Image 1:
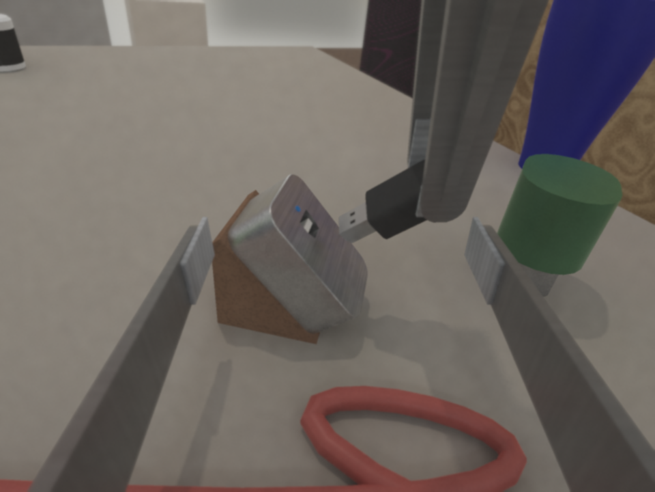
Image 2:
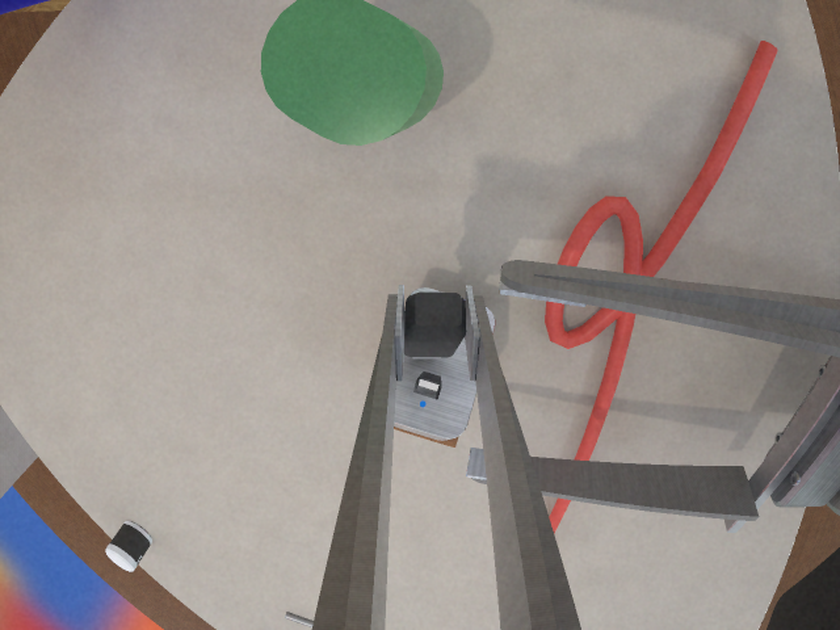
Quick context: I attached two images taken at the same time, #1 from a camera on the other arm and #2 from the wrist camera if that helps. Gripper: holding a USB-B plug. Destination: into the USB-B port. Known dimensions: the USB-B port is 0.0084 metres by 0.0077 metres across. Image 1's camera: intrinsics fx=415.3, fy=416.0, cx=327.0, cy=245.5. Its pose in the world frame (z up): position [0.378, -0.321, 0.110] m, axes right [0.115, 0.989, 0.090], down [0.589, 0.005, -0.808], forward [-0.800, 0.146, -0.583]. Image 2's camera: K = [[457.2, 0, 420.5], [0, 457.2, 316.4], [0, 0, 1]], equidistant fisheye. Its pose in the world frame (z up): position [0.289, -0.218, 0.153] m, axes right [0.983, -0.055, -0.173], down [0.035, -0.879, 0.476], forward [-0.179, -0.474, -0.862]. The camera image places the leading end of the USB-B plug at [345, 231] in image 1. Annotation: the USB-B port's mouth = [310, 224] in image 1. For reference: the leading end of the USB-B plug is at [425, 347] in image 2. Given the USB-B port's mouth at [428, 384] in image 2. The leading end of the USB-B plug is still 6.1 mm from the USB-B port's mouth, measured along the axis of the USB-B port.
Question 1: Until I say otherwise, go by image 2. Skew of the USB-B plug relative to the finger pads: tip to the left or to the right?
Left
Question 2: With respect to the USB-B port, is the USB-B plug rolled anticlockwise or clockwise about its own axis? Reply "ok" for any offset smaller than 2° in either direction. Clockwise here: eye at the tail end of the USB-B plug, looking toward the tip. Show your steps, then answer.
Across its tip, its midline runs from [412, 347] to [438, 348]
Matched to the USB-B port, that would run from [413, 344] to [437, 351]
So it's rolled about 17° anticlockwise
Final answer: Anticlockwise
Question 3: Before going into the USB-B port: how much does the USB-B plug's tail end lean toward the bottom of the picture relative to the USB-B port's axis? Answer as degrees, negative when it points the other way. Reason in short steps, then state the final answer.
Tip at [425, 347]
30 mm back along its center line: [434, 320]
If it were straight, that would be at [434, 320]
The difference has a component of 0.0 px toward the top of the picture
At about 3.8 px/mm, that's 0.0 / 3.8 = 0.0 mm
Its tail end leans asin(0.0 / 30) = 0° that way
Final answer: 0
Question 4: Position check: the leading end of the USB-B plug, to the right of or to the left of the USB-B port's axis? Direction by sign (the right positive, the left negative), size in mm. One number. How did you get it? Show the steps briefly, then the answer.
Tip at [425, 347], USB-B port at [428, 384]
Gap along the axis ≈ 6.1 mm
Pushed straight in, it lands at [423, 352]
Its miss has a component of 4.9 px to the left
Scale that way ≈ 3.07 px/mm
Offset = 4.9 / 3.07 = 1.6 mm
Final answer: -1.6
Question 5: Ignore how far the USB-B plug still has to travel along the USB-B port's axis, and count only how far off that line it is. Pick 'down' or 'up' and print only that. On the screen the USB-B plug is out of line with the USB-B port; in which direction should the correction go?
down
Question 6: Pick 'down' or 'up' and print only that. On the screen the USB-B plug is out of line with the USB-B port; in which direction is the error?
up
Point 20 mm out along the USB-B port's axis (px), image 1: [361, 196]
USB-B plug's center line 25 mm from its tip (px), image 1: [411, 197]
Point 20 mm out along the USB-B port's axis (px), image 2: [435, 373]
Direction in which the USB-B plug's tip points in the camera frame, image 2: [-0.07, 0.30, 0.95]
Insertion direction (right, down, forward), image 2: [-0.07, 0.30, 0.95]
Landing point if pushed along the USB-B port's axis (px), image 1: [330, 238]
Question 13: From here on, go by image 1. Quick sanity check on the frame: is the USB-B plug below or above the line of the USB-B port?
Below
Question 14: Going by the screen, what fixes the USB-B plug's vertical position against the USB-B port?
Bring it higher
